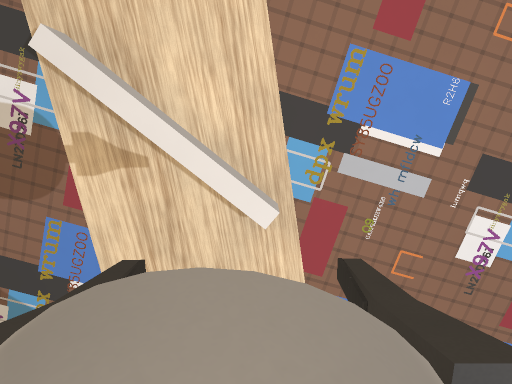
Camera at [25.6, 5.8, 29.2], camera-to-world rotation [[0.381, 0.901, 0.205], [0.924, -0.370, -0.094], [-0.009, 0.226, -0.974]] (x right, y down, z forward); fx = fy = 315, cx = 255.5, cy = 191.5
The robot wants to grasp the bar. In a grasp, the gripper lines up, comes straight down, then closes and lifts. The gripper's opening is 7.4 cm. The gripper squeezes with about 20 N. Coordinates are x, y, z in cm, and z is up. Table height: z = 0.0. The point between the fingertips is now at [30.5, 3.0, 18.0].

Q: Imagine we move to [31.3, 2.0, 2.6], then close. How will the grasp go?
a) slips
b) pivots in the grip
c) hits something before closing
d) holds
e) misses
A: b

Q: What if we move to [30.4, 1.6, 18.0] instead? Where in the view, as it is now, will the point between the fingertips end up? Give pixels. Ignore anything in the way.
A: [207, 278]

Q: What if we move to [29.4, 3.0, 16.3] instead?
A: [233, 229]

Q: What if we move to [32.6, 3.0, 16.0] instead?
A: [261, 286]

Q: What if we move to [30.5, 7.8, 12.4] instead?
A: [327, 190]

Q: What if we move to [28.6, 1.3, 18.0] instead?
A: [179, 241]

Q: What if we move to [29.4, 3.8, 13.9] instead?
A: [250, 206]

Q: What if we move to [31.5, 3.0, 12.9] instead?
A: [252, 240]

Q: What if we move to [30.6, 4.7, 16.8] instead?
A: [280, 242]
